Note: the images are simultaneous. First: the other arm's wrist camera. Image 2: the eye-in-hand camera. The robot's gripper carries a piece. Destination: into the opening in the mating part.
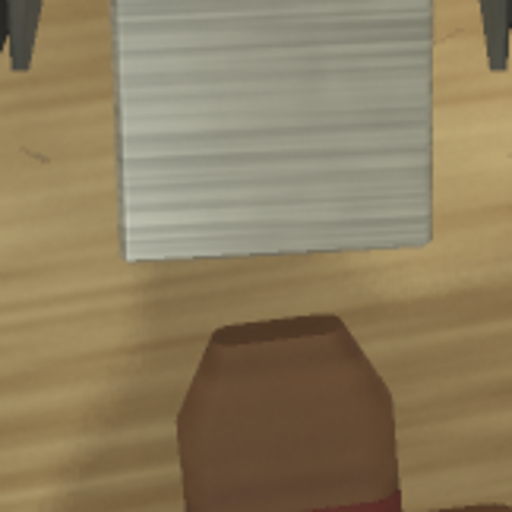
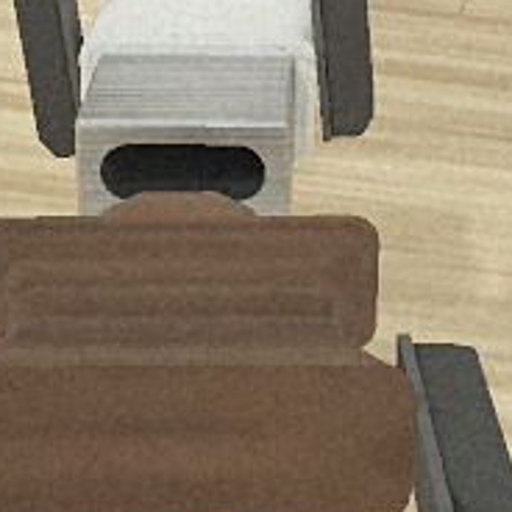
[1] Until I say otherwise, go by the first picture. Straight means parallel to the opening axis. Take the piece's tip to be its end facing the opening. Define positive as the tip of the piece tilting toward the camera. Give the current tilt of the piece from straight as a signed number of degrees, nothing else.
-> -2
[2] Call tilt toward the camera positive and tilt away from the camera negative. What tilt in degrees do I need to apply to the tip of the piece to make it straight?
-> +2°
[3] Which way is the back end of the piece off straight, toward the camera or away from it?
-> Toward the camera, by 2°.
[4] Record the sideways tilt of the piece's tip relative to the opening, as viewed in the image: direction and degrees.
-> Left, 4°
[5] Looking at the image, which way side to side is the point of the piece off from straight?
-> Left
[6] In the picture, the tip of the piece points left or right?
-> left
